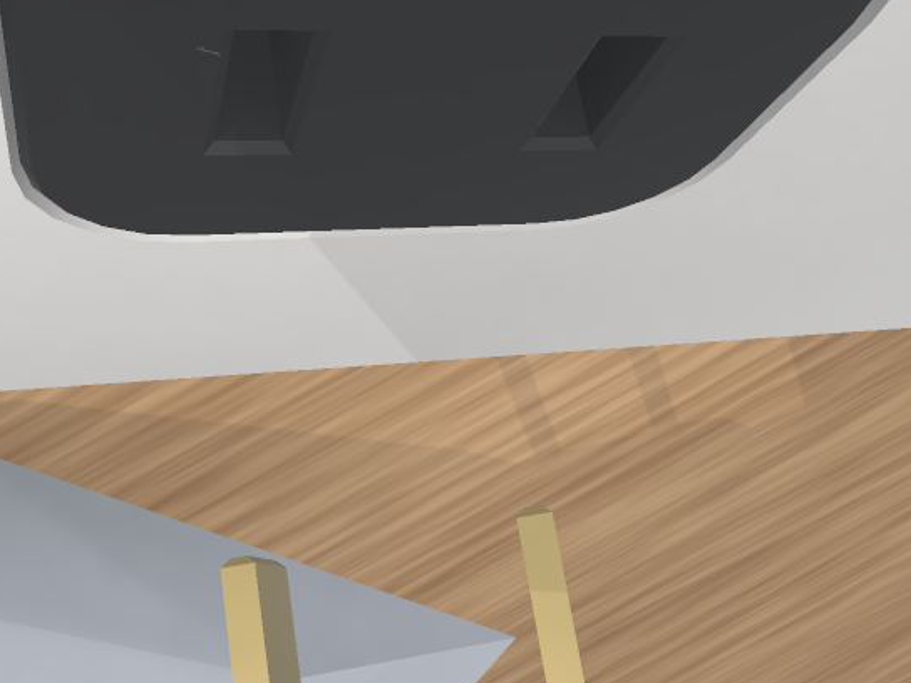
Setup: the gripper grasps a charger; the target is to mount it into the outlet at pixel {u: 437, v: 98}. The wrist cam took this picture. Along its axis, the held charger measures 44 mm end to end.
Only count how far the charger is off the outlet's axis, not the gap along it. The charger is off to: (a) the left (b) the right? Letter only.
a

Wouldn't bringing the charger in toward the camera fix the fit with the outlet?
Yes

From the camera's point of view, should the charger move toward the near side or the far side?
Toward the near side.

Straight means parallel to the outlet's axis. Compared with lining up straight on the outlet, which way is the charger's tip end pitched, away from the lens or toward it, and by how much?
Toward the lens, 4°

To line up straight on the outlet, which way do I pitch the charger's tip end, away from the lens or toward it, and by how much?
Away from the lens, 4°
